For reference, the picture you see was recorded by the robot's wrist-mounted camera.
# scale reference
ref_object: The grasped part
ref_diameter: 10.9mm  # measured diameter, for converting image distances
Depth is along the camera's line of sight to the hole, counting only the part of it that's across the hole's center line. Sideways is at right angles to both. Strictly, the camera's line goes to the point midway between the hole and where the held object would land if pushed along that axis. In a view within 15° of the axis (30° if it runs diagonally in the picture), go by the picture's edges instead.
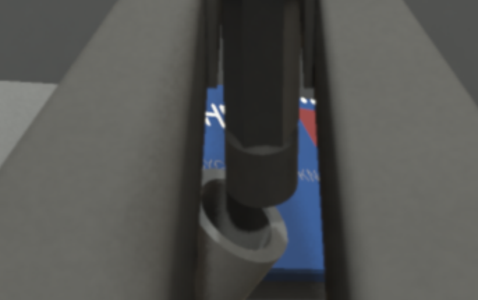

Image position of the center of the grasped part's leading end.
(261, 186)
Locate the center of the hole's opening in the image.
(238, 213)
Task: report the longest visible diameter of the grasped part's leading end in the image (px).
59
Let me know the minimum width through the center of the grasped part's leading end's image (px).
42
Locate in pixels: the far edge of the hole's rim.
(253, 195)
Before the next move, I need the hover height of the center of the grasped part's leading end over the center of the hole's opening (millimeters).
3.6
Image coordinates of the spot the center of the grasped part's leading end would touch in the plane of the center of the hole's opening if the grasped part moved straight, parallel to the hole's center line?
(248, 202)
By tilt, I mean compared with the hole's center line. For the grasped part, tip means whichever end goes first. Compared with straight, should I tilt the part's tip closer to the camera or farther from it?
Closer to the camera.
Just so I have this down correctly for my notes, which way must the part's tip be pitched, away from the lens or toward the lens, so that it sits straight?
Toward
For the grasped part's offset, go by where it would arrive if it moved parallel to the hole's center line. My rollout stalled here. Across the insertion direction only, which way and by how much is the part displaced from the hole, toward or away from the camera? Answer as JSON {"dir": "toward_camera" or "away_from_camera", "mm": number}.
{"dir": "away_from_camera", "mm": 3.9}
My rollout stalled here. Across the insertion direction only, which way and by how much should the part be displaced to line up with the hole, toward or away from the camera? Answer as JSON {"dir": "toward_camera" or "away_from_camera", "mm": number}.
{"dir": "toward_camera", "mm": 3.9}
